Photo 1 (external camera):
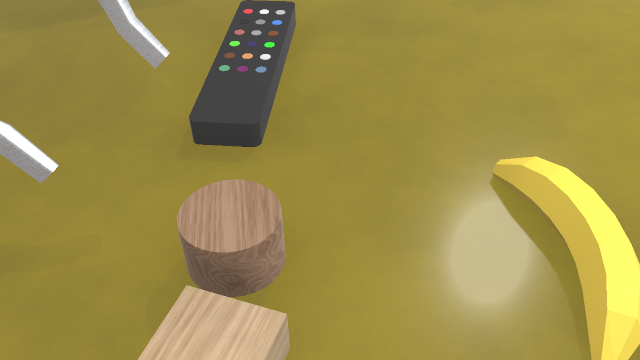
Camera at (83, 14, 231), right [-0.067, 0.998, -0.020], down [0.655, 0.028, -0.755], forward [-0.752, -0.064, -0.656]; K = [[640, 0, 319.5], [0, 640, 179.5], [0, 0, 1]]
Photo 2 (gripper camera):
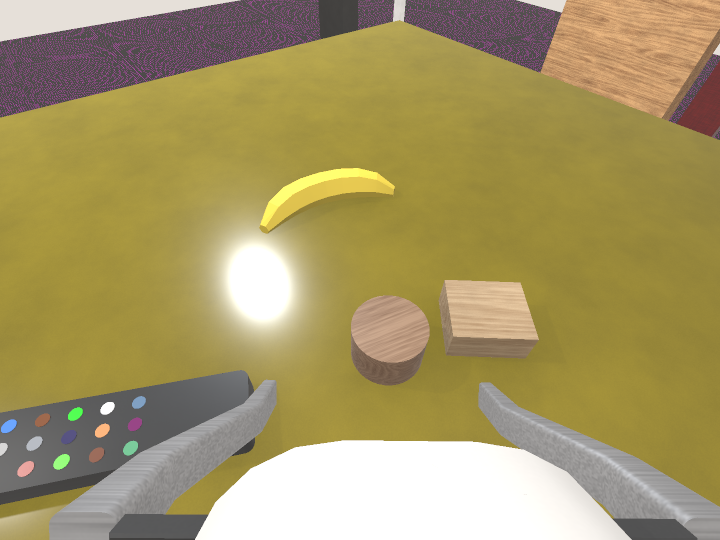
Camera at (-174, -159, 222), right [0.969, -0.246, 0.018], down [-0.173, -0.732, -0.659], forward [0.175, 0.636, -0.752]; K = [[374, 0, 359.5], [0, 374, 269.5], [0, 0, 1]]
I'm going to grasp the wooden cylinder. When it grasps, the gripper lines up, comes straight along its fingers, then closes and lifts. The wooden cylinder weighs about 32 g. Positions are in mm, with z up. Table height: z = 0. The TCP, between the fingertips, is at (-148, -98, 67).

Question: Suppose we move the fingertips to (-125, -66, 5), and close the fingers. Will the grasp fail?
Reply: Yes

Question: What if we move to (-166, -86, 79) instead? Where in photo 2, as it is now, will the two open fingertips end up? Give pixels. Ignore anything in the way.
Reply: (224, 364) and (433, 367)

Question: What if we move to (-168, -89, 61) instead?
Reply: (230, 389) and (424, 392)
